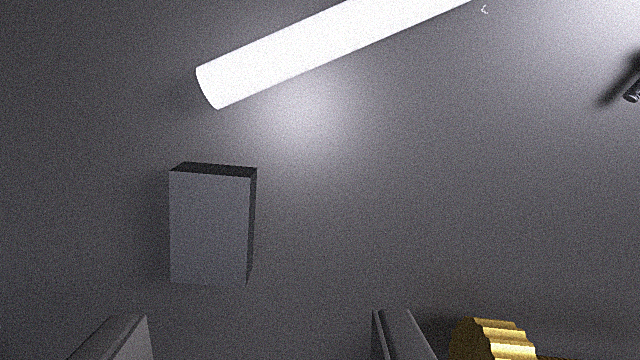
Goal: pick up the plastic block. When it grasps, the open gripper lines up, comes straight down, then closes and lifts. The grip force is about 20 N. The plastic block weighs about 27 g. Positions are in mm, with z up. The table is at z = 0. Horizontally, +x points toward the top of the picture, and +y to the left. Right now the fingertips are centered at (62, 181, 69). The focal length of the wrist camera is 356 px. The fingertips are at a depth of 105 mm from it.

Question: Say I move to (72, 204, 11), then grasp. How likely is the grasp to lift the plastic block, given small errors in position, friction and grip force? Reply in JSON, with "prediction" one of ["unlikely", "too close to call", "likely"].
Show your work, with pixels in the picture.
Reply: Open fingertips: (153, 232) and (299, 229)
Their height above the table: 11 mm
Way in: clear.
The fingers overlap it by 7 mm from their tips.
Width at the pads: 33 mm
Once gripped, the pads press on it head-on.
Weight: about 27 g
Center of mass: (214, 224), 3 mm horizontally from the middle of where it's gripped
The pads can hold that.
Answer: {"prediction": "likely"}

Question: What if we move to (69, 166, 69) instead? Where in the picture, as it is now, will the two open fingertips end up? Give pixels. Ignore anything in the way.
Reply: (200, 322) and (422, 317)

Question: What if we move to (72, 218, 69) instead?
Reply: (14, 315) and (242, 310)

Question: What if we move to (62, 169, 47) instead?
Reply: (211, 298) and (393, 294)

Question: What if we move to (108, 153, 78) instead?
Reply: (229, 205) and (499, 200)

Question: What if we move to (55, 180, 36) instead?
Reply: (194, 295) and (360, 292)

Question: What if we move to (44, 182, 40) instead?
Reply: (187, 329) and (354, 325)
